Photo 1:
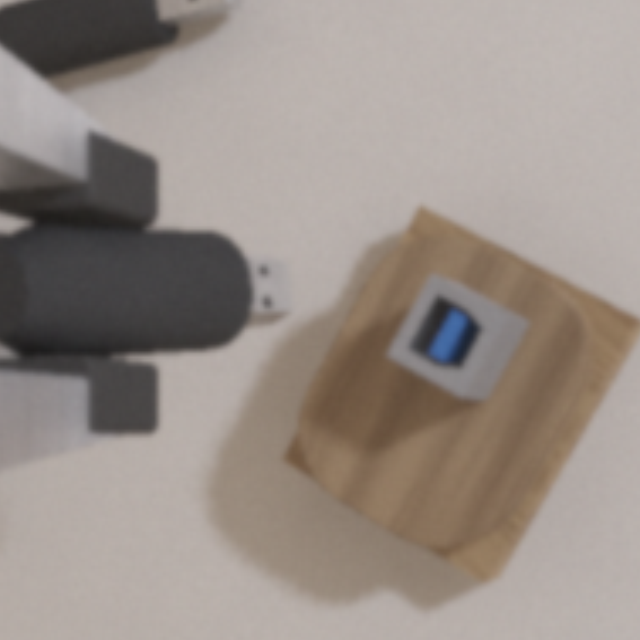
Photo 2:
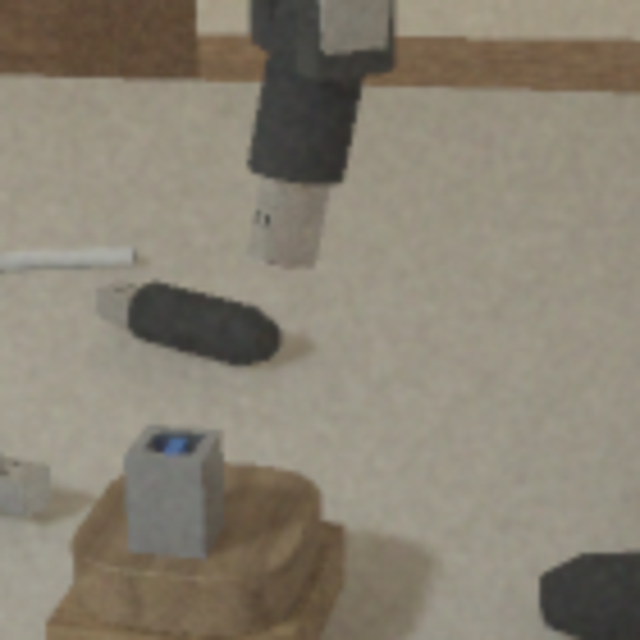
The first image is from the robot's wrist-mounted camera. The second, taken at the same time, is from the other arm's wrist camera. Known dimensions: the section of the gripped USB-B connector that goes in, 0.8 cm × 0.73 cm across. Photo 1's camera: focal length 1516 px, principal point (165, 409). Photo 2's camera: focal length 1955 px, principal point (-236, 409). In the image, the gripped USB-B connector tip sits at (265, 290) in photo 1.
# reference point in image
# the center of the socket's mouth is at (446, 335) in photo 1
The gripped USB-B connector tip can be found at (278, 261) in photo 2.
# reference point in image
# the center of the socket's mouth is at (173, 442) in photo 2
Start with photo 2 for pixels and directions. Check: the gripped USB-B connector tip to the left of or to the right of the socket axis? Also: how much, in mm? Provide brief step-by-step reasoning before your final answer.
Tip at (278, 261), socket at (173, 442)
Gap along the axis ≈ 27.4 mm
Pushed straight in, it lands at (281, 440)
Its miss has a component of 108.6 px right
Scale that way ≈ 7.01 px/mm
Offset = 108.6 / 7.01 = 15.5 mm
So: 15.5 mm right
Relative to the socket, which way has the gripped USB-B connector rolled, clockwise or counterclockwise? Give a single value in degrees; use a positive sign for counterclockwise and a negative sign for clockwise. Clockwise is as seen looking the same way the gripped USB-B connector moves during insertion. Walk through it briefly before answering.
Across its tip, its midline runs from (254, 259) to (302, 263)
Matched to the socket, that would run from (252, 256) to (304, 266)
So it's rolled about 35° counterclockwise
So: 35
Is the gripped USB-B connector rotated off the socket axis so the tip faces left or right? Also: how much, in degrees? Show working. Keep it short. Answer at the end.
Tip at (278, 261)
20 mm back along its center line: (305, 119)
If it were straight, that would be at (276, 122)
The difference has a component of 30.0 px right
At about 7.55 px/mm, that's 30.0 / 7.55 = 4.0 mm
Its back end leans asin(4.0 / 20) = 12° that way, so its tip points left
So: 12° left
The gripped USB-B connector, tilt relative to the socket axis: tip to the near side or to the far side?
Near side
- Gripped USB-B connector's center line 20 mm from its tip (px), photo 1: (163, 291)
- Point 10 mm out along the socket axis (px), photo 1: (428, 330)
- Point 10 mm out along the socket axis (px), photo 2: (170, 379)
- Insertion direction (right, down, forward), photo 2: [0.11, 0.93, 0.36]
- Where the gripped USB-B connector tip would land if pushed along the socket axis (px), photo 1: (335, 307)
